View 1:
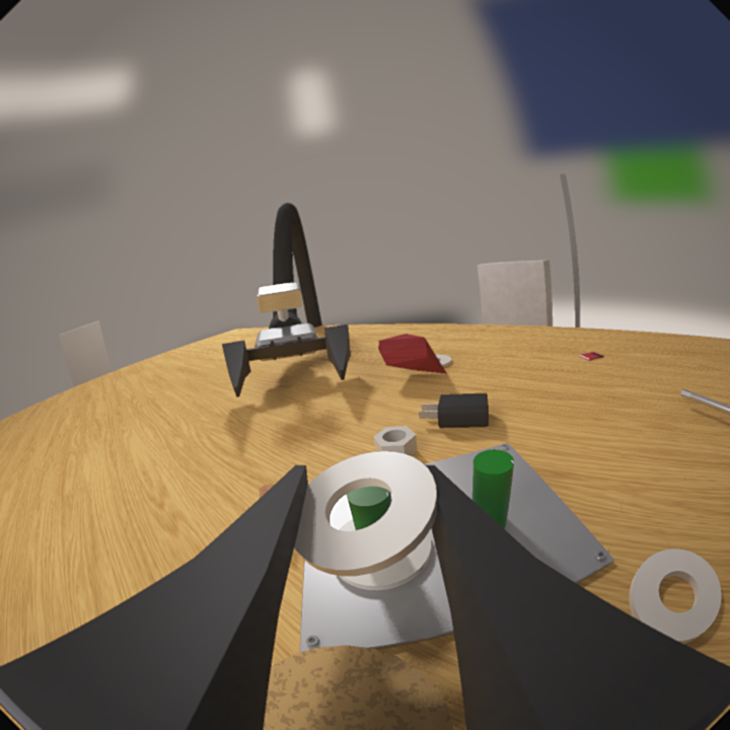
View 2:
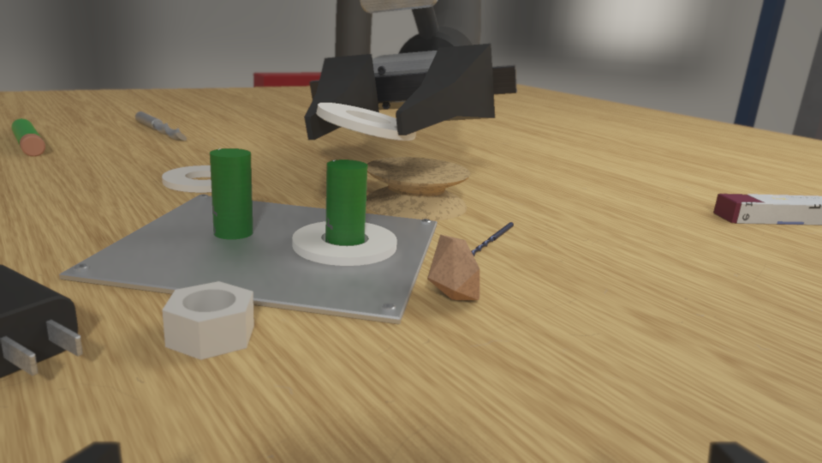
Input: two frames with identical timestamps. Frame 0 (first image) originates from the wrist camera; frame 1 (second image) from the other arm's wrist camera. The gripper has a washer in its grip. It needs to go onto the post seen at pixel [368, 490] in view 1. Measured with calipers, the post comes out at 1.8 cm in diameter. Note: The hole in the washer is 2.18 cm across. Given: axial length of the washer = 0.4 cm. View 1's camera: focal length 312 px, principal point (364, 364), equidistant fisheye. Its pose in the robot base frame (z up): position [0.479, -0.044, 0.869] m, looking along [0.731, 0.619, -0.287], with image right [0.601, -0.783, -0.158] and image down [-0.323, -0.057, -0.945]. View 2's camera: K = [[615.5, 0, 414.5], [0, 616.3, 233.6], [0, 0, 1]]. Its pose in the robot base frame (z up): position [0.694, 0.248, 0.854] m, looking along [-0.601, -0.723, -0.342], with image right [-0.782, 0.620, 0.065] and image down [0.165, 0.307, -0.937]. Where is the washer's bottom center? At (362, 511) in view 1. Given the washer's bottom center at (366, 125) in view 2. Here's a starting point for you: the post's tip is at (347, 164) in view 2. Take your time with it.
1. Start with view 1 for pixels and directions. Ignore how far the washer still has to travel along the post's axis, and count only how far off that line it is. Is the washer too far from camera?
No
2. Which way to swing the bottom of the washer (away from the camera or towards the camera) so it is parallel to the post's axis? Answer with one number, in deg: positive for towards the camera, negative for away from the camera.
+3
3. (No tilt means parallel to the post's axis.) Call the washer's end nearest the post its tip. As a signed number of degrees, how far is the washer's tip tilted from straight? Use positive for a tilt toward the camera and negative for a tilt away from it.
-3°
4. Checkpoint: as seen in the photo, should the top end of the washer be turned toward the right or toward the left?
right
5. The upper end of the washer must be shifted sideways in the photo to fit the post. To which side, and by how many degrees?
Right, 11°
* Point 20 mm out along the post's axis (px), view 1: (359, 450)
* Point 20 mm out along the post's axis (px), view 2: (348, 118)
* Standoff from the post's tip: 1.32 cm
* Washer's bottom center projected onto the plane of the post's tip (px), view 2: (365, 152)
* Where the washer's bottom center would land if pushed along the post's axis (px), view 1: (369, 537)
